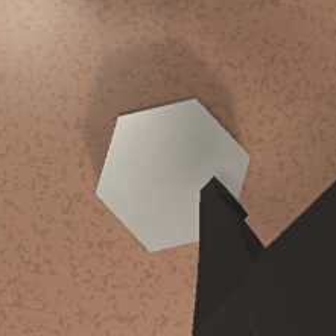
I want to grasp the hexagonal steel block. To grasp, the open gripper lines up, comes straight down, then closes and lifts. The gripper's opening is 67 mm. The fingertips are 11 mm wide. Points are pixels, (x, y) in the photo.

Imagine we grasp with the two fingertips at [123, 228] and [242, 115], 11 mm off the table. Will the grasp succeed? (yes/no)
yes
